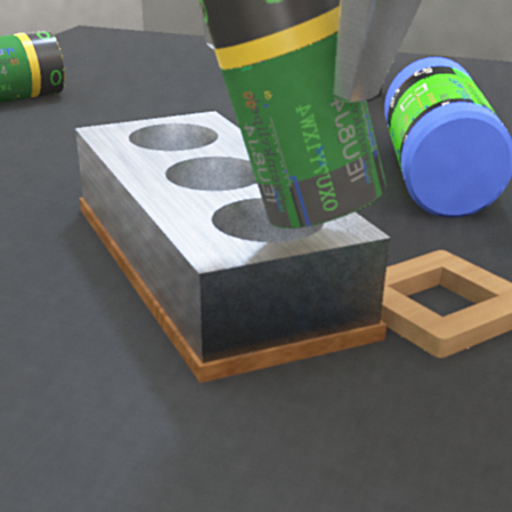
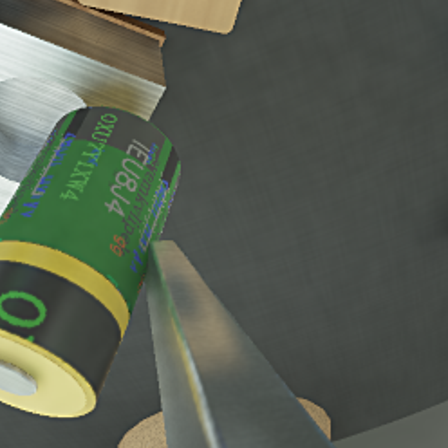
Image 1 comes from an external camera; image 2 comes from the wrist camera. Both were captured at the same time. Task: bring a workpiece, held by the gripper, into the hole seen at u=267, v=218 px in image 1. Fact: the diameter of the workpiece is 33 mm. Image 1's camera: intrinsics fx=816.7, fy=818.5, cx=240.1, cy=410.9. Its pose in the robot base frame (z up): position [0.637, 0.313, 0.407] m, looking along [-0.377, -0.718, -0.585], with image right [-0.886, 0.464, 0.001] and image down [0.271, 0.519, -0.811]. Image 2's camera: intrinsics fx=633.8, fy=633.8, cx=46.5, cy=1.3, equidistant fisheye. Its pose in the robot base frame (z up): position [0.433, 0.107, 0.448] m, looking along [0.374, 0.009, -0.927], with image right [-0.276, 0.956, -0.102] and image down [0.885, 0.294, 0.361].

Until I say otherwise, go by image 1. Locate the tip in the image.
(326, 203)

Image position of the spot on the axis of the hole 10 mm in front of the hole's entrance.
(268, 185)

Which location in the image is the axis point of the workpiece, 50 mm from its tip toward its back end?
(273, 9)

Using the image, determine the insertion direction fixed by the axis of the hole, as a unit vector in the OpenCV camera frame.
[0.00, 0.81, 0.59]

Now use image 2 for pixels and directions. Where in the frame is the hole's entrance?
(31, 134)

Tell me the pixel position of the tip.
(114, 158)

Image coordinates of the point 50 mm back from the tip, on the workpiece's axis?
(32, 328)

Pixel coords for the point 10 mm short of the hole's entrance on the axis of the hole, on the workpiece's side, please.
(26, 156)

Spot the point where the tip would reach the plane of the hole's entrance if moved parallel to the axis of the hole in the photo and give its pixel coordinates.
(114, 135)

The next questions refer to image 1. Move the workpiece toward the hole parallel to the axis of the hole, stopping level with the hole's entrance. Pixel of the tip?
(324, 239)

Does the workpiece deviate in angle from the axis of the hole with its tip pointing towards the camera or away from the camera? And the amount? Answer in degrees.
towards, 4 degrees

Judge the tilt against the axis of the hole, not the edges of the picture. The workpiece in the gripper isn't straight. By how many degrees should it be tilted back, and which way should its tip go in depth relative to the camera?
4°, tip away from the camera

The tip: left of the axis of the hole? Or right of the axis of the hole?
right

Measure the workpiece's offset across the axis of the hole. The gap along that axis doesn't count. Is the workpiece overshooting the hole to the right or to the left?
right

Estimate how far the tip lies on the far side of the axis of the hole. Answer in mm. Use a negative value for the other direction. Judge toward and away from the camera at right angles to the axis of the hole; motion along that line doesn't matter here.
-14

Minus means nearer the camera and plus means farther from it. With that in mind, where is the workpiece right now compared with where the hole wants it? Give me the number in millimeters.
-14 mm

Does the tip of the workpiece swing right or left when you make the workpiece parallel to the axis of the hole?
left

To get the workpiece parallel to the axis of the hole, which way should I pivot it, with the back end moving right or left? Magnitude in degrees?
right, 19 degrees

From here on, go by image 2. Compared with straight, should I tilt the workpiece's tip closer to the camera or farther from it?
Farther from the camera.

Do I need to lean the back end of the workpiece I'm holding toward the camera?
Yes.
